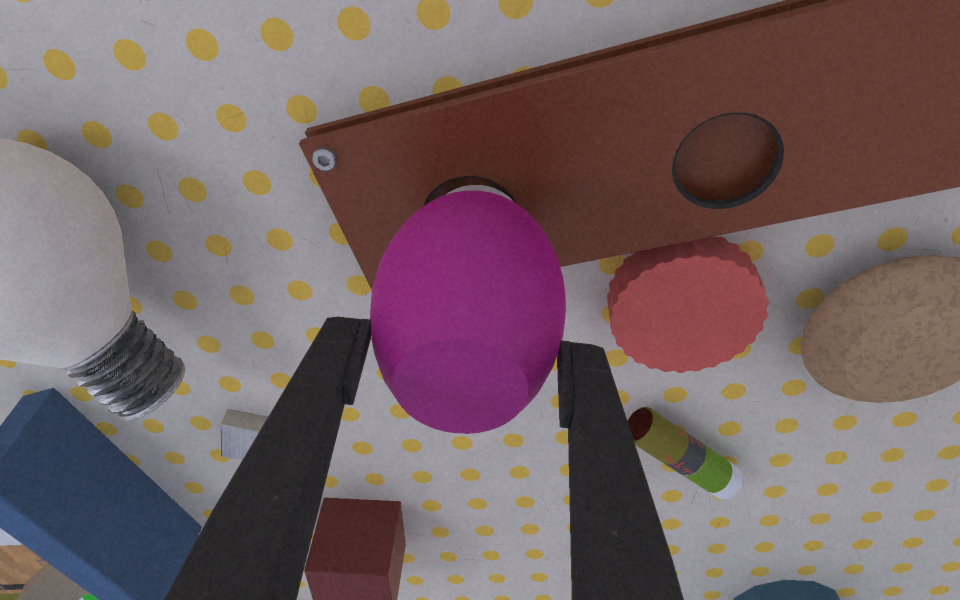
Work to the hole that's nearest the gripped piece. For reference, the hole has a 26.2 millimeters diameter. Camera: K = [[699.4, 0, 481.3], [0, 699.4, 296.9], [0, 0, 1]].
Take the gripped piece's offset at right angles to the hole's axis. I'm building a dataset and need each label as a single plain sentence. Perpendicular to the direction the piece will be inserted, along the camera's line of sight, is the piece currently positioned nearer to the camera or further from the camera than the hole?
It is positioned nearer to the camera.
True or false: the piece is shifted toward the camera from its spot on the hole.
True
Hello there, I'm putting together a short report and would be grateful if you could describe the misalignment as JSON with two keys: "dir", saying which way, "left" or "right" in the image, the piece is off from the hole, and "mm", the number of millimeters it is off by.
{"dir": "right", "mm": 1.8}
